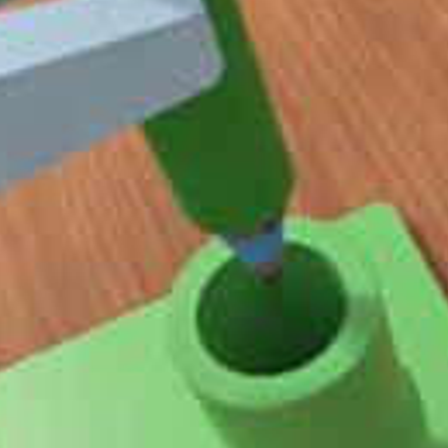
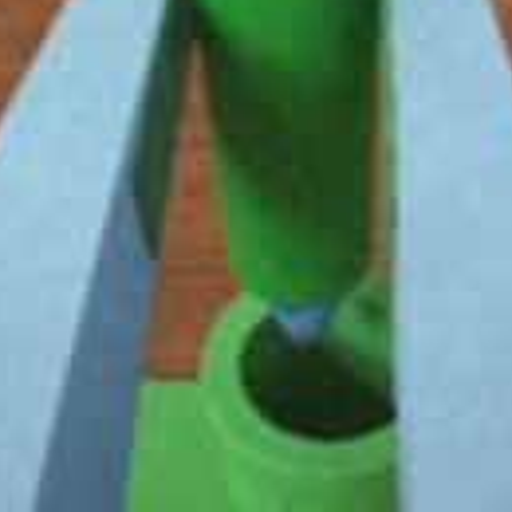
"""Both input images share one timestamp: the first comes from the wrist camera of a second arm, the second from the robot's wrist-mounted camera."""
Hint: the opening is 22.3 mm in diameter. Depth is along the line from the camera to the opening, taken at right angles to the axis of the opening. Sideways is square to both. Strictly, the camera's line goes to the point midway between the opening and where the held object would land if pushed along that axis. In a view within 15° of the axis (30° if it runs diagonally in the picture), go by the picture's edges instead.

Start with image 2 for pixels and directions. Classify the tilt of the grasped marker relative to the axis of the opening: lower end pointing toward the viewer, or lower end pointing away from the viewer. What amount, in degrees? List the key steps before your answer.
Lower end at (307, 349)
50 mm back along its center line: (291, 97)
If it were straight, that would be at (290, 96)
The difference has a component of 0.7 px toward the viewer
At about 8.06 px/mm, that's 0.7 / 8.06 = 0.1 mm
Its rear end leans asin(0.1 / 50) = 0° that way
Answer: 0°

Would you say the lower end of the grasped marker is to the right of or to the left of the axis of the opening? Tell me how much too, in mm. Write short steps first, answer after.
Lower end at (307, 349), opening at (330, 365)
Gap along the axis ≈ 1.2 mm
Pushed straight in, it lands at (307, 353)
Its miss has a component of 21.9 px to the left
Scale that way ≈ 8.28 px/mm
Offset = 21.9 / 8.28 = 2.6 mm
Answer: 2.6 mm left

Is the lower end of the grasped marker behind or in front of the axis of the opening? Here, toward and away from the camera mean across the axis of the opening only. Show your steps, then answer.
Image 2: lower end at (307, 349), opening at (330, 365)
Image 1: lower end at (275, 283), opening at (271, 306)
Let g be the gap along the axis, d the offset away from image 2's camera, and s the offset to the right in image 2
s ≈ -2.6 mm
In image 2 it looks 2.2 mm out along the axis: 0.45 g + 0.89 d + 0.02 s = 2.2
In image 1 it looks 2.9 mm out along the axis: 0.53 g - 0.85 s = 2.9
Solving: g = 1.3 mm, d = 1.9 mm
Answer: behind
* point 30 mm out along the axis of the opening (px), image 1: (219, 185)
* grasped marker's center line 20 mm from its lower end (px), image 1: (243, 204)
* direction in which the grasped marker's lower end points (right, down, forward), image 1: [0.13, 0.56, 0.82]
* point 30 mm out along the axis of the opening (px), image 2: (325, 239)
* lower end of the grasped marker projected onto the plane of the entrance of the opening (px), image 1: (277, 287)

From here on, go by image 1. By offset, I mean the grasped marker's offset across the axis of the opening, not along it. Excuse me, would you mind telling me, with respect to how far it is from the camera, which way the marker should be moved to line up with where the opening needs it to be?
Nearer the camera

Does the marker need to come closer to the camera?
Yes.
